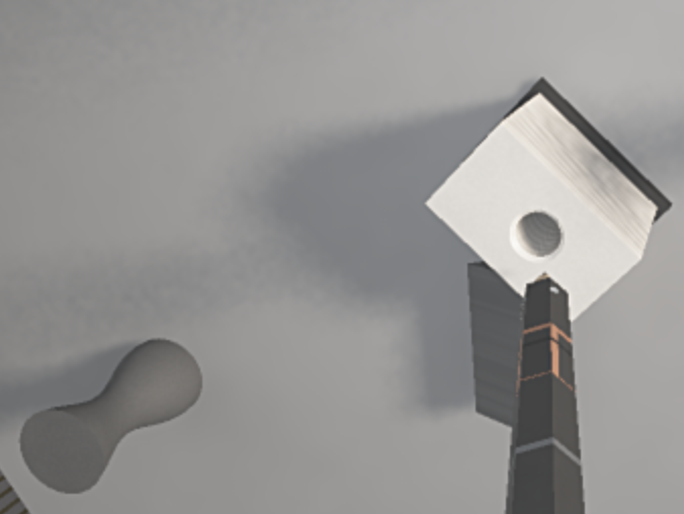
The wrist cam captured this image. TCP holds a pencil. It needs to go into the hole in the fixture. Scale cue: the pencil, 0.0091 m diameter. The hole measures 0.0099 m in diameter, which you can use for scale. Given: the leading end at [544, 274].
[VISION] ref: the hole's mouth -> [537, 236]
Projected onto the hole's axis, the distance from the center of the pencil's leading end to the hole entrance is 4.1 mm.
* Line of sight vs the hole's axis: 24.9°
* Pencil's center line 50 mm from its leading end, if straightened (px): [464, 411]
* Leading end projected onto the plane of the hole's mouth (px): [549, 266]
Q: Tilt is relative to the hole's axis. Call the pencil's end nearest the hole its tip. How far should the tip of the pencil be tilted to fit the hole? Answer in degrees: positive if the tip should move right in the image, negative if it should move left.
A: +13.3°
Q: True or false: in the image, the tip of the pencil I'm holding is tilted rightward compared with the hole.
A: False
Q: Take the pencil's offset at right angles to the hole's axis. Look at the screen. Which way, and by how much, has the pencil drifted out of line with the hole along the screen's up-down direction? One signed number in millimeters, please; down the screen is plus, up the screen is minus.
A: +6.5 mm
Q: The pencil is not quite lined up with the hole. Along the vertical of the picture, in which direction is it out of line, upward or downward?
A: Downward
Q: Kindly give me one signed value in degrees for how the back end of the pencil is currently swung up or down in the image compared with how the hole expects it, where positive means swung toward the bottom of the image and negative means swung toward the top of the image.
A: -3.9°
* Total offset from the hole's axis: 7.0 mm
